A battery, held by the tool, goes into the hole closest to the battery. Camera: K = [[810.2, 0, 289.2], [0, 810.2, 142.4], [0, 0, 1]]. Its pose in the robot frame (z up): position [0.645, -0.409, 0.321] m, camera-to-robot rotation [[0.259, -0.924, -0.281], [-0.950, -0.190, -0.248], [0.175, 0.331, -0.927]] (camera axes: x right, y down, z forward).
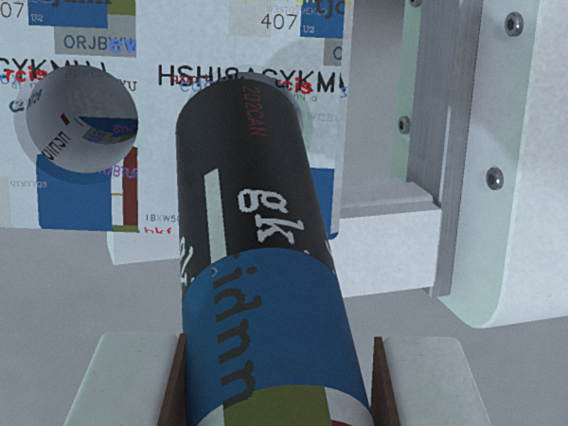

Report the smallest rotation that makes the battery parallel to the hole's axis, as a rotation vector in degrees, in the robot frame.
[-13, 17, -3]
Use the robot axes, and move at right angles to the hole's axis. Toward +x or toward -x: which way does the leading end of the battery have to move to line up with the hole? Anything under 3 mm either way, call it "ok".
-x
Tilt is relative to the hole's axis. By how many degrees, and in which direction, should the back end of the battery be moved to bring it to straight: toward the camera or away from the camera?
18°, toward the camera
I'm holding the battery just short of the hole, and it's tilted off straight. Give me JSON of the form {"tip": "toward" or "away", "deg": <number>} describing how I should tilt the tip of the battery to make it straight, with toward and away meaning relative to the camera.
{"tip": "away", "deg": 18}
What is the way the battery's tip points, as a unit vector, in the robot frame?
[0.29, 0.04, -0.96]
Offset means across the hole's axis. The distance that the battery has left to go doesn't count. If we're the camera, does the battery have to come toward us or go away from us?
away from us
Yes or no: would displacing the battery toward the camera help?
No
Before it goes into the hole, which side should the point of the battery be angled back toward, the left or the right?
It should be angled back toward the right.
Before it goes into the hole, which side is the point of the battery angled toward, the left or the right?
It's angled toward the left.
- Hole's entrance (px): (246, 129)
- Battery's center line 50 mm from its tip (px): (271, 368)
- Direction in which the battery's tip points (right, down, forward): [-0.13, -0.59, 0.79]
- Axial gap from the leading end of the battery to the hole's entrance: 16.6 mm
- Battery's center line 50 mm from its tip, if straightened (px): (210, 253)
